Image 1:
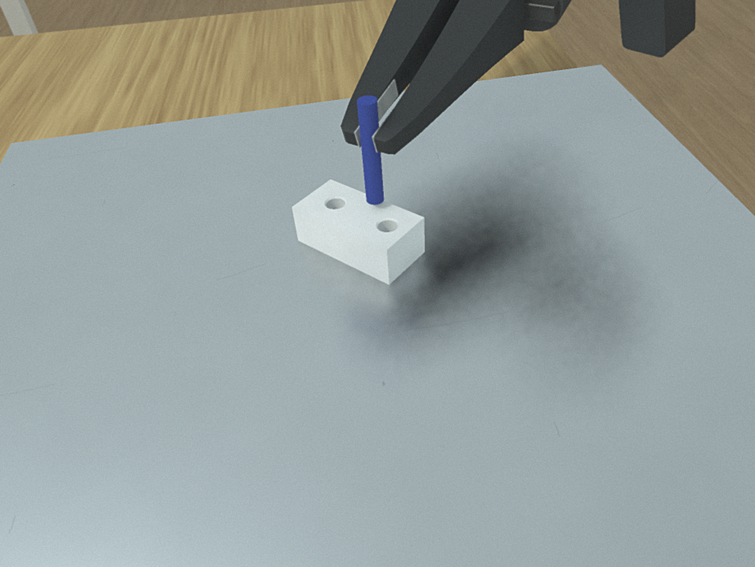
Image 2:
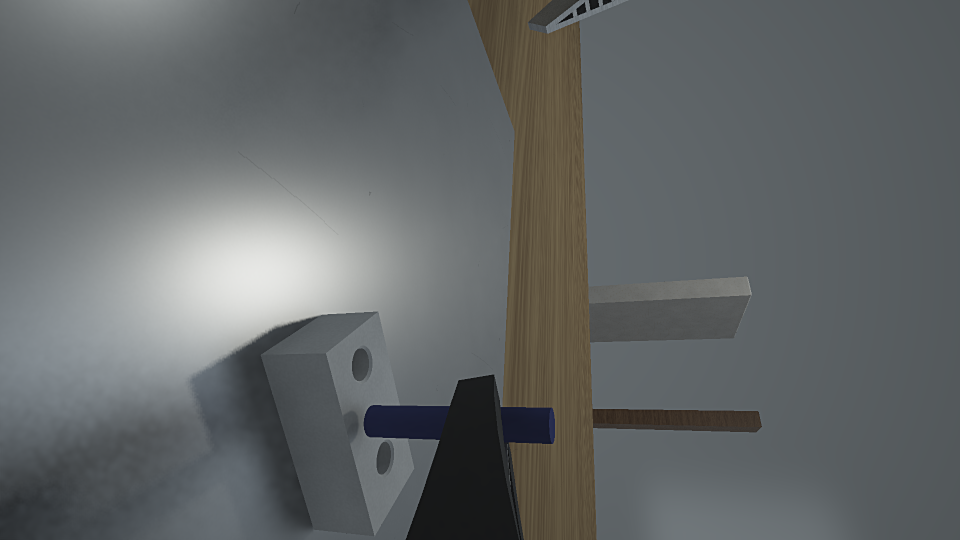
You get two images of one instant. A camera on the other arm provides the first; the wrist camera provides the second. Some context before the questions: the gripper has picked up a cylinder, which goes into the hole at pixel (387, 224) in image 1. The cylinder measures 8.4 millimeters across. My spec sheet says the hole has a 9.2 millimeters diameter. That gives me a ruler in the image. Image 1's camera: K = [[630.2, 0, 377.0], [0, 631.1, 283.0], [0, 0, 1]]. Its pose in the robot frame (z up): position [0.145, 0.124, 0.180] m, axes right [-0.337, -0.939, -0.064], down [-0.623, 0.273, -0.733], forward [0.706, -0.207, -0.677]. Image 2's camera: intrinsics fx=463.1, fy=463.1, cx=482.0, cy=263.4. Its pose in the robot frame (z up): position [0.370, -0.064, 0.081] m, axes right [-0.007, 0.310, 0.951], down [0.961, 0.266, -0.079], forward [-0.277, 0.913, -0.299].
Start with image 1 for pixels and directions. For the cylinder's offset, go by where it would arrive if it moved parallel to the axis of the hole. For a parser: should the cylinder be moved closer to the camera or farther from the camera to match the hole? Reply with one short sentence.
It should be moved closer to the camera.

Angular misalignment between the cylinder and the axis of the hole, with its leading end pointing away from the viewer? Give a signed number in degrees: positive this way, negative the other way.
0

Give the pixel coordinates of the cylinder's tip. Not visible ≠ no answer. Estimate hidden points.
(375, 199)

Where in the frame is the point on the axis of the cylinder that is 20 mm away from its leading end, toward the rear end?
(372, 162)

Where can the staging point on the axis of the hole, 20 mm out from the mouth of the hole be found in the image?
(385, 187)

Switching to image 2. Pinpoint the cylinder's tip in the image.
(372, 421)

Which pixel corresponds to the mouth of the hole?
(362, 364)

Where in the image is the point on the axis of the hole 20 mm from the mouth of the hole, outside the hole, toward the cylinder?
(426, 363)

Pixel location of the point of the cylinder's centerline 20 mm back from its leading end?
(439, 422)

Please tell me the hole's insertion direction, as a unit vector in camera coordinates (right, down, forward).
[-0.95, 0.08, 0.30]

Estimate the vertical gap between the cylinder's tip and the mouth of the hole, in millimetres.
4.2

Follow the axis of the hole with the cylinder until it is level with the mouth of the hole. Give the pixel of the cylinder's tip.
(358, 420)

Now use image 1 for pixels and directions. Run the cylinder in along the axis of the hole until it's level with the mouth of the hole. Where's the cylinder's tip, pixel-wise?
(375, 207)
